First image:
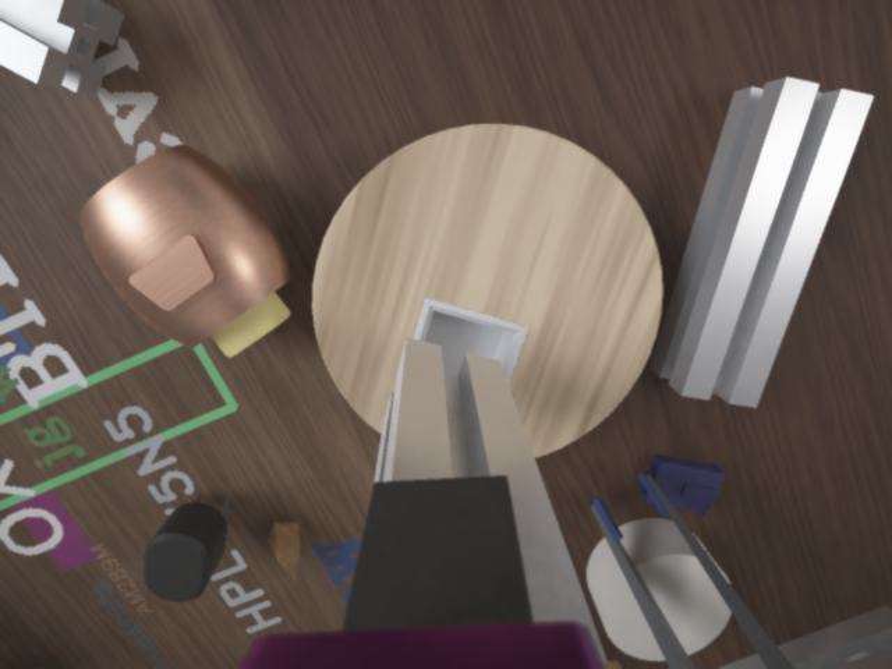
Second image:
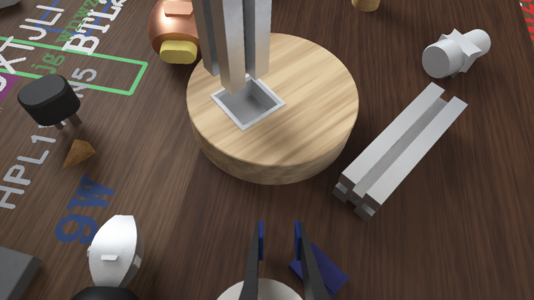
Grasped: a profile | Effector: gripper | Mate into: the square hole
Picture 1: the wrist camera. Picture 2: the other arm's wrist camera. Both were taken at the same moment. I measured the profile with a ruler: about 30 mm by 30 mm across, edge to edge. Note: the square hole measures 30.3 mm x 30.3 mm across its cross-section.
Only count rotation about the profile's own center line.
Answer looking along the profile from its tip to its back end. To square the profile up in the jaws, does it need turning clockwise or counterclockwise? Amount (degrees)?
19.5° clockwise

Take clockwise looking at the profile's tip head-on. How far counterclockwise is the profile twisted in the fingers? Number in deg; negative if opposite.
+19.5

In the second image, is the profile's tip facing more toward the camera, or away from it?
Away

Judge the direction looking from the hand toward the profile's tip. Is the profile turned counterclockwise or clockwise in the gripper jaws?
Clockwise

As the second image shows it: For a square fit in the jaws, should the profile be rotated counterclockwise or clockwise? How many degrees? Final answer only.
19.5° counterclockwise
